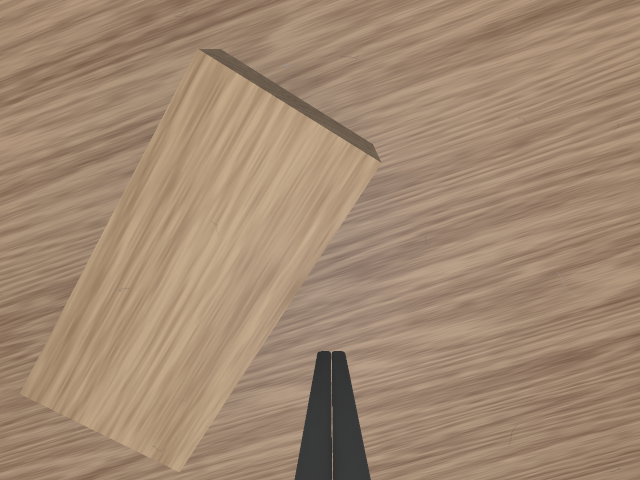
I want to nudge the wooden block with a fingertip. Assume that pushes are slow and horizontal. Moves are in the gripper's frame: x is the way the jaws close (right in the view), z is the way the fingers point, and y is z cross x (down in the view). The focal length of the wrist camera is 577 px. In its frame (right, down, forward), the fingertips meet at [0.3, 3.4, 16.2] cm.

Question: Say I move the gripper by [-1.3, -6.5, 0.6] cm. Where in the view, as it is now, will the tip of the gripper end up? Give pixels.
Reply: [274, 127]

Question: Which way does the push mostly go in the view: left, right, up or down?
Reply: up

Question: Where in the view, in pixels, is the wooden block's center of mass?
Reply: [199, 266]

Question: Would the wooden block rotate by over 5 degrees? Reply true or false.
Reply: true

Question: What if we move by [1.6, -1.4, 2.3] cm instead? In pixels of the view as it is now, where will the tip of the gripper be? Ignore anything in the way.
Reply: [383, 277]

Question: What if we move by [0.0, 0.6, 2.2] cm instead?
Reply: [331, 334]
